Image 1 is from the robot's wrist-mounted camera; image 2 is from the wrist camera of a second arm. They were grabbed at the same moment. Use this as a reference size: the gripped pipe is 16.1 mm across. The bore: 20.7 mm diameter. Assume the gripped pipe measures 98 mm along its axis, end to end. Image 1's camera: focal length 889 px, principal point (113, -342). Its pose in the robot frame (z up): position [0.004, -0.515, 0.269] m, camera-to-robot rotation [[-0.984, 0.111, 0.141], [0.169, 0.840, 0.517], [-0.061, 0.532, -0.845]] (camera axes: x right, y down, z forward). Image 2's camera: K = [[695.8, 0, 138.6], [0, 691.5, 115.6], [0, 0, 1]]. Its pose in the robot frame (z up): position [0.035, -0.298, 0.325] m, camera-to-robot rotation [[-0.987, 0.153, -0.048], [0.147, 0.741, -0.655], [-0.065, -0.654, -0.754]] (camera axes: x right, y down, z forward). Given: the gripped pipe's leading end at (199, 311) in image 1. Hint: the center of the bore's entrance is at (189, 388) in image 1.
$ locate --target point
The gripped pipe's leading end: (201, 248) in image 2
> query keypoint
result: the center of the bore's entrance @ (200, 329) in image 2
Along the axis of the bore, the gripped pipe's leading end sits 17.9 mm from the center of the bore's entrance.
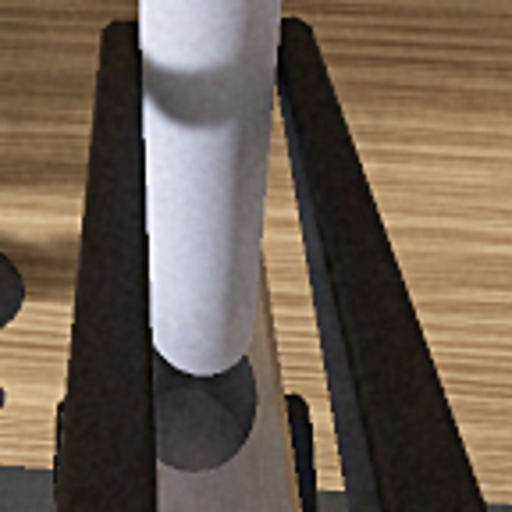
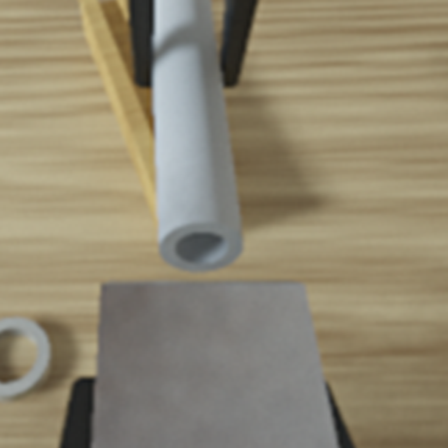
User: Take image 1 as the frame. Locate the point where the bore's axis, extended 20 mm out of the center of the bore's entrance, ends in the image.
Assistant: (191, 314)

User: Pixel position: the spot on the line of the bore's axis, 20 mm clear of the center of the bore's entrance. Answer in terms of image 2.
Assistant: (194, 234)

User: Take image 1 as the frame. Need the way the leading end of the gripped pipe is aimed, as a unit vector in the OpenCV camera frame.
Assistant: [0.02, 0.89, 0.45]

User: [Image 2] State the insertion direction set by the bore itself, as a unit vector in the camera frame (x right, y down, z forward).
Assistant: [0.00, 0.69, -0.73]

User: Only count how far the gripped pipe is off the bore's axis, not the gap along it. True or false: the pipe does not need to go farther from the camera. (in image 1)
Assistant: True

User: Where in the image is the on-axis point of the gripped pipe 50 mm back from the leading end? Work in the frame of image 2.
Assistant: (187, 78)

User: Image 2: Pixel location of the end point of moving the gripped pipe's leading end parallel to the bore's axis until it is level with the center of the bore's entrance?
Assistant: (208, 334)

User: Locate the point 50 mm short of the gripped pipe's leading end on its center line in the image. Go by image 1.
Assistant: (207, 78)

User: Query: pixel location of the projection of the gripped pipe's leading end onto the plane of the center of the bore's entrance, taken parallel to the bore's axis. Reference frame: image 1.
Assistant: (197, 376)

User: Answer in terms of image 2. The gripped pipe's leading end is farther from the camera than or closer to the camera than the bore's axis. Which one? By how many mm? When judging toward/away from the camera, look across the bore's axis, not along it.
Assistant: Farther, 1.7 mm

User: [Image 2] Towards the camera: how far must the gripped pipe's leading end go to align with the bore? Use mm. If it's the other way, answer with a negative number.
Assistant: 1.7
